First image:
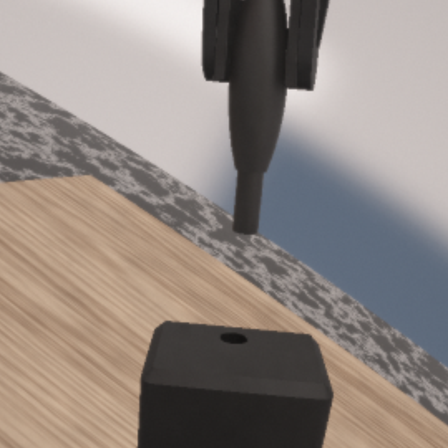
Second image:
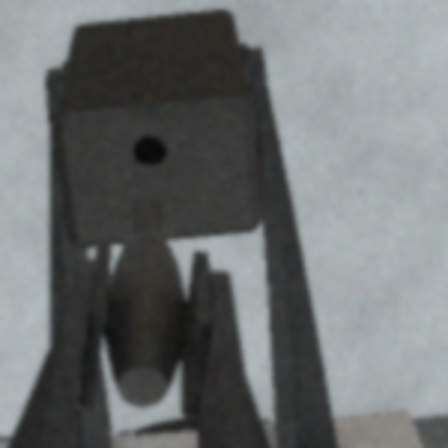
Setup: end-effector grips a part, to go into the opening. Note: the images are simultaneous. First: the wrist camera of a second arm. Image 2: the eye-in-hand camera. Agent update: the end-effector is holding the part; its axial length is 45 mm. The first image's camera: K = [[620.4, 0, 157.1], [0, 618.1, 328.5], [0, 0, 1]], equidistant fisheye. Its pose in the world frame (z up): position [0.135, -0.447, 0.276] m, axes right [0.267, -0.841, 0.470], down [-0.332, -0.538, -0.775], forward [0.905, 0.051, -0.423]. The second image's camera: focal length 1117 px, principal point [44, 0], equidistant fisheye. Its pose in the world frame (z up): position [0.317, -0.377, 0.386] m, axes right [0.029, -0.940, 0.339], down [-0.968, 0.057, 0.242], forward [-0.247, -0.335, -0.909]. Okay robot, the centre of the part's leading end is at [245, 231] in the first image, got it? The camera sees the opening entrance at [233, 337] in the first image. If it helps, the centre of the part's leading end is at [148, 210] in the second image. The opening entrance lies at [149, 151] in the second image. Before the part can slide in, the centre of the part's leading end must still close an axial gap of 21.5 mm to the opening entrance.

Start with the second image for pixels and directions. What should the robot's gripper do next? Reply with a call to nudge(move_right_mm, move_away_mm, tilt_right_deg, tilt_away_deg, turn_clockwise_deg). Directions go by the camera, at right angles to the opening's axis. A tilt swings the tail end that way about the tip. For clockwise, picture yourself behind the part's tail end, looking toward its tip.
nudge(0.0, 0.0, 0, 0, 0)
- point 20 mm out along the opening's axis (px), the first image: [244, 239]
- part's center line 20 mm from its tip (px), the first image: [255, 123]
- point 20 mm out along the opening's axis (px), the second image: [148, 205]
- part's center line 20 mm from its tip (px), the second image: [146, 278]
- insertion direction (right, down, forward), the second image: [0.10, -0.28, 0.95]
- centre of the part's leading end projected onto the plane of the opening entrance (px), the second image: [149, 151]
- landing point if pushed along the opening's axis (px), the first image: [233, 337]
